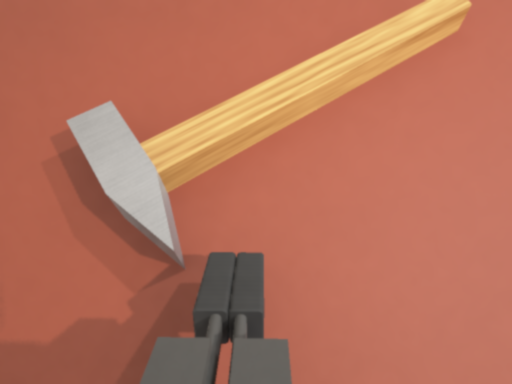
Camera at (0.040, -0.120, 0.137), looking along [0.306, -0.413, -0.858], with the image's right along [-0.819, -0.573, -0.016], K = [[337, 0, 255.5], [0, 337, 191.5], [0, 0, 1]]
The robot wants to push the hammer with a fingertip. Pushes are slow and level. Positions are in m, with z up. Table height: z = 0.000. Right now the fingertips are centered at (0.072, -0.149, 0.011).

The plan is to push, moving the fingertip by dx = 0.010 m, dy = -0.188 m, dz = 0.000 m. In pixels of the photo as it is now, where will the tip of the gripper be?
(403, 17)

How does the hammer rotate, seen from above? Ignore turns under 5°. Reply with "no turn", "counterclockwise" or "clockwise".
counterclockwise
